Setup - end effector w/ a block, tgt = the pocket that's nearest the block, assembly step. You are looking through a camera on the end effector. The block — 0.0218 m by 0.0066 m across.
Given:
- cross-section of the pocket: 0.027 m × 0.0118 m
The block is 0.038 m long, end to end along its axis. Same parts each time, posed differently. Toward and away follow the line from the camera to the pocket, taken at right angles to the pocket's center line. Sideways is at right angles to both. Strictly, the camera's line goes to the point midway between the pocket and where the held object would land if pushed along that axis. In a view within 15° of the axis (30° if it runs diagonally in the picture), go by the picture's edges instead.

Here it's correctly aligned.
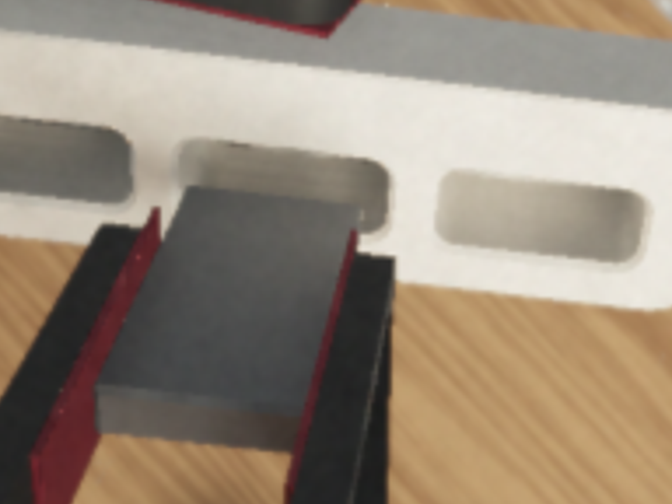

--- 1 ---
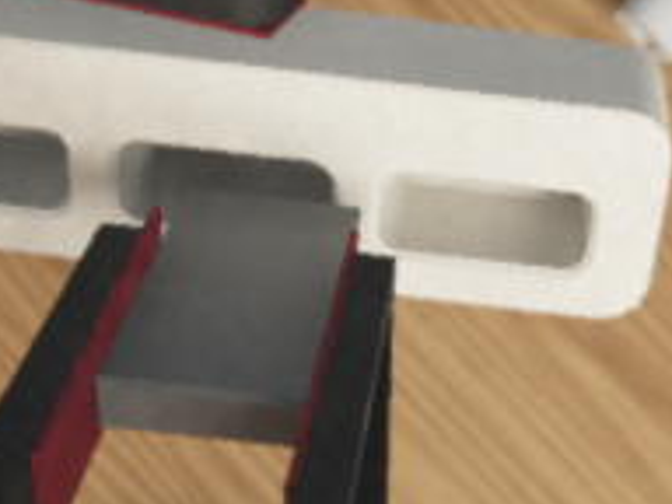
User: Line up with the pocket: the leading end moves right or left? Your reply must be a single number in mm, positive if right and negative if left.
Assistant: -7.0
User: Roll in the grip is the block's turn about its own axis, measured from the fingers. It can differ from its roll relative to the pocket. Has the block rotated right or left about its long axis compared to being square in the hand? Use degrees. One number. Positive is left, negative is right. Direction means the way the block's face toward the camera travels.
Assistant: 0
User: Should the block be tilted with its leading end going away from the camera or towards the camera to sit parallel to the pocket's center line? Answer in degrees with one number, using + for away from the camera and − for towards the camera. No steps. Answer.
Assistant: 0
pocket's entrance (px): [222, 195]
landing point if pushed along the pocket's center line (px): [277, 208]
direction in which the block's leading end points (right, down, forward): [0.03, -0.45, 0.89]

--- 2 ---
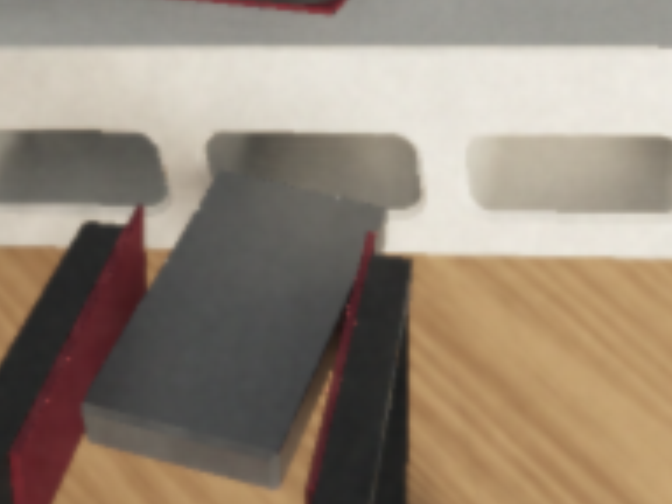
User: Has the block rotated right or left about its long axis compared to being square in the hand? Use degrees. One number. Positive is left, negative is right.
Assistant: 1
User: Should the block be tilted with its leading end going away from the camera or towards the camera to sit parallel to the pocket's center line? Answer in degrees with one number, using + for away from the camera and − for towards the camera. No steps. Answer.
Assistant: 9
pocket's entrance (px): [311, 175]
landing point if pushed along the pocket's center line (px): [311, 188]
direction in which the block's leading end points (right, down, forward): [0.22, -0.62, 0.75]

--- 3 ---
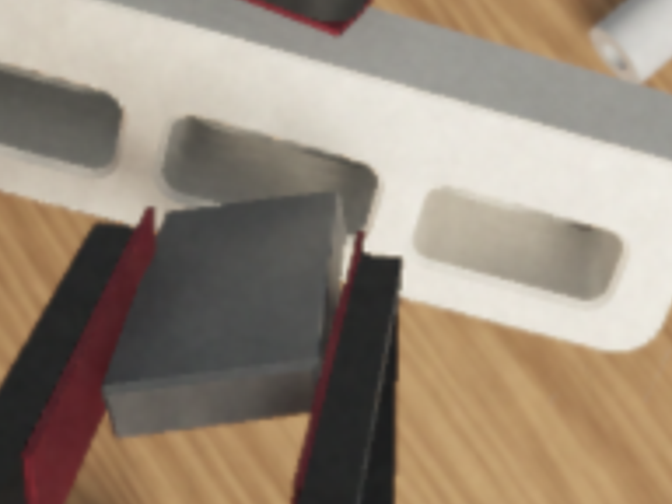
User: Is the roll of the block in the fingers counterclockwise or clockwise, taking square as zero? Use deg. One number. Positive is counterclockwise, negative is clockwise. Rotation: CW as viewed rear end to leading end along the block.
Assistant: 13
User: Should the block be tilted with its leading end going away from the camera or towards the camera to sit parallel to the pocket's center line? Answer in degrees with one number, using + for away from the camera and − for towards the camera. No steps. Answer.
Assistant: -6
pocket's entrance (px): [268, 181]
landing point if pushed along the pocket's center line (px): [264, 200]
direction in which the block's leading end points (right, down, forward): [-0.07, -0.40, 0.91]

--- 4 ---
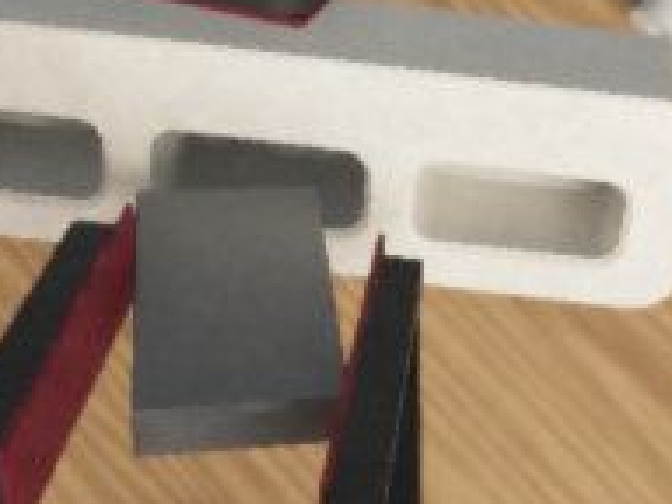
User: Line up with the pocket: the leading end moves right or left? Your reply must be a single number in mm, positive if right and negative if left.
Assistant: 2.1
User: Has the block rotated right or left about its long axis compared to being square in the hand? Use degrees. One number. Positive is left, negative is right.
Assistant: -1
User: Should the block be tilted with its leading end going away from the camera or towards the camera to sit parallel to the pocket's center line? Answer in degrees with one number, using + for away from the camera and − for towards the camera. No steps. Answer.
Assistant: 0
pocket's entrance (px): [256, 184]
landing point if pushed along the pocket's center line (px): [233, 193]
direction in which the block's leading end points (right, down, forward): [-0.22, -0.54, 0.81]

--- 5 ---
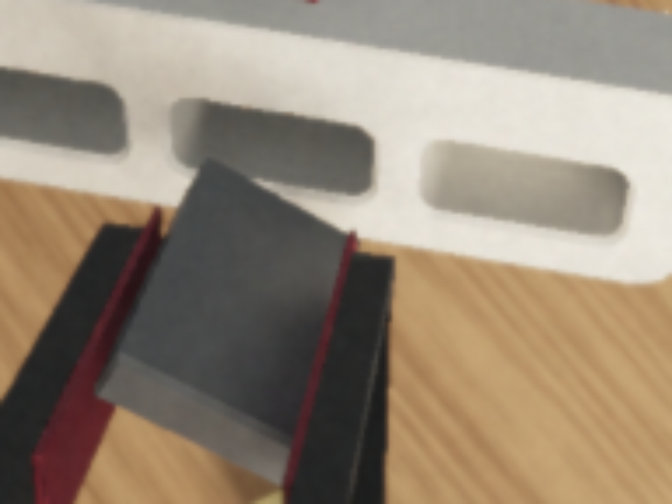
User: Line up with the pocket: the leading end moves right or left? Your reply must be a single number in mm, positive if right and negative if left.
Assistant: -3.8
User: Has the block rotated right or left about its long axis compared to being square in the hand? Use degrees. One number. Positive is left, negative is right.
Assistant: -27
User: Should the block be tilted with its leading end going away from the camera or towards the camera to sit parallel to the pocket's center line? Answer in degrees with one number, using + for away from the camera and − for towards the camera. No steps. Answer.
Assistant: -7
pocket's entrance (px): [269, 151]
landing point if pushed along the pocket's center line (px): [294, 169]
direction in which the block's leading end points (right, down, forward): [0.03, -0.49, 0.87]

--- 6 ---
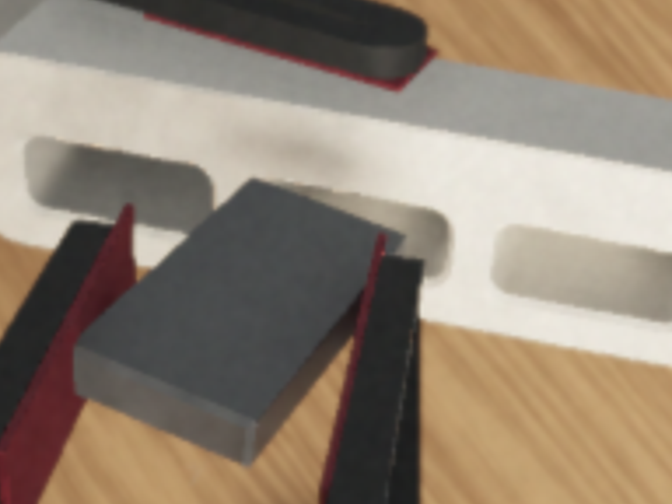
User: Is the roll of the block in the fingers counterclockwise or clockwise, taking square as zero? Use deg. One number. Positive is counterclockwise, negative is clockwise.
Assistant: -4
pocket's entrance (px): [349, 233]
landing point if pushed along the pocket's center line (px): [352, 173]
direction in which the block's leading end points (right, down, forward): [0.33, -0.42, 0.84]

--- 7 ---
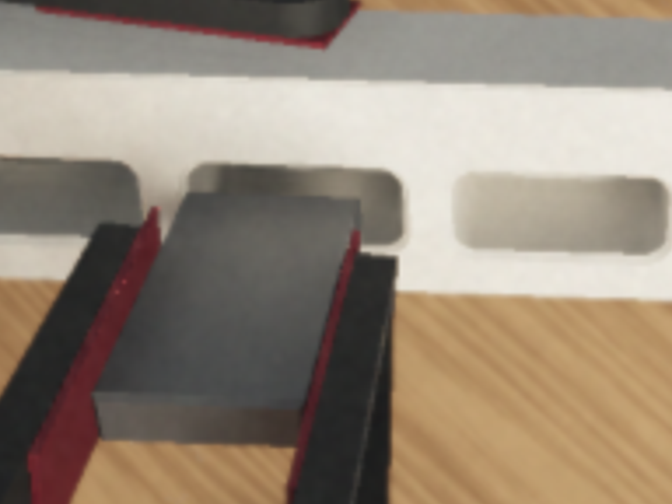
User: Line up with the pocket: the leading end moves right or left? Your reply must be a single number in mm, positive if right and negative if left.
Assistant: 2.1
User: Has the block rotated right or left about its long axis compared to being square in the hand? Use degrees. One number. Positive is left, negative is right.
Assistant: 6
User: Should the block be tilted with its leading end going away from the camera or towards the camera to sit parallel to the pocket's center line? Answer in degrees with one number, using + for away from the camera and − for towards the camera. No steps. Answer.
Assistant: 0
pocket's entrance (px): [294, 209]
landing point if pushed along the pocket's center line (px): [275, 213]
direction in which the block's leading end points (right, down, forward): [0.04, -0.49, 0.87]
